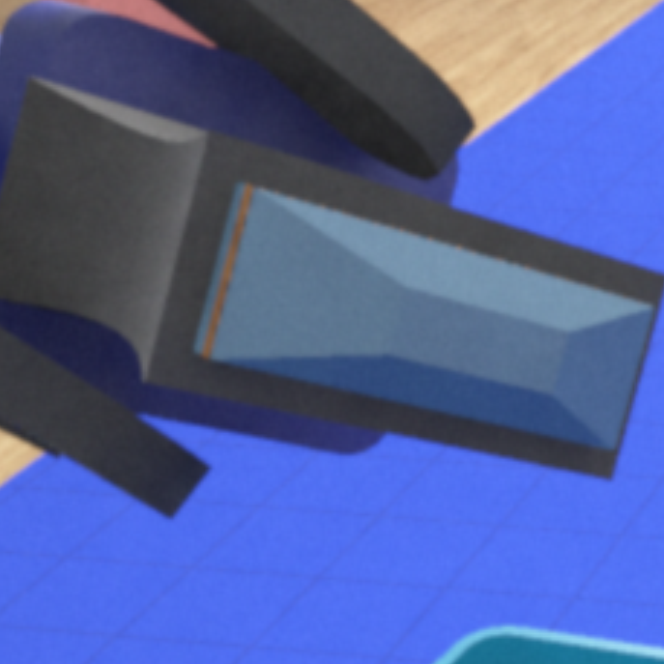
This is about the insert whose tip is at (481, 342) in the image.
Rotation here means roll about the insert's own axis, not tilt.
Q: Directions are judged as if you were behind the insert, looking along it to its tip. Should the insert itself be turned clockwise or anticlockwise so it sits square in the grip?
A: Anticlockwise
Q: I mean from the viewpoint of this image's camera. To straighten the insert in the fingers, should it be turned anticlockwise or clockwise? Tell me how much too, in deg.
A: 23° clockwise
